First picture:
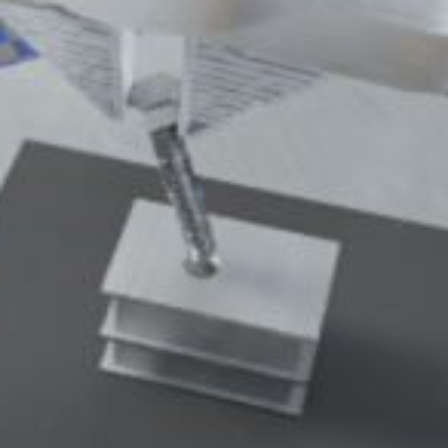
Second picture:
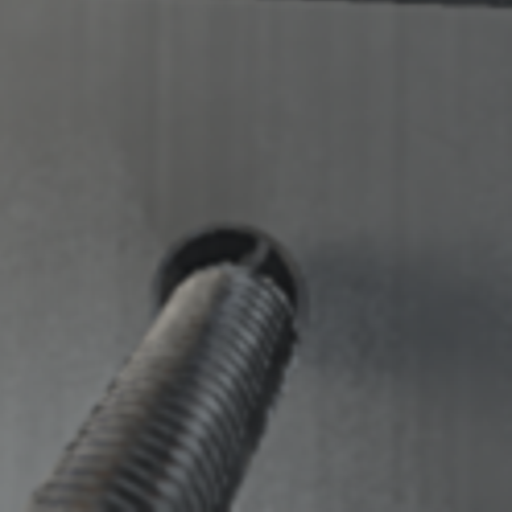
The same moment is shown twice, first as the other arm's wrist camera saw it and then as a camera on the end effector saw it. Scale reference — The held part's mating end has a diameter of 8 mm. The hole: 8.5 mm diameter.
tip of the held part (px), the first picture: (202, 251)
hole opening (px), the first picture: (201, 265)
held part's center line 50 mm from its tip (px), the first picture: (156, 101)
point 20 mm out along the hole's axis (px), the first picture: (207, 212)
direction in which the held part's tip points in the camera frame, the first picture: [0.25, 0.65, 0.72]
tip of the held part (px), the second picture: (235, 330)
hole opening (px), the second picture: (229, 303)
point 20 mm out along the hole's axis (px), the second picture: (265, 435)
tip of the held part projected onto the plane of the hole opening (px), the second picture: (226, 300)
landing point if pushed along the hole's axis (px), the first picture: (201, 265)
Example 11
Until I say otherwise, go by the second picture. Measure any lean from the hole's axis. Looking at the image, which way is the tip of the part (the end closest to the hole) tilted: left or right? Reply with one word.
right
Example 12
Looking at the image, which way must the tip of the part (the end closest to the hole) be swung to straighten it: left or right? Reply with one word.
left
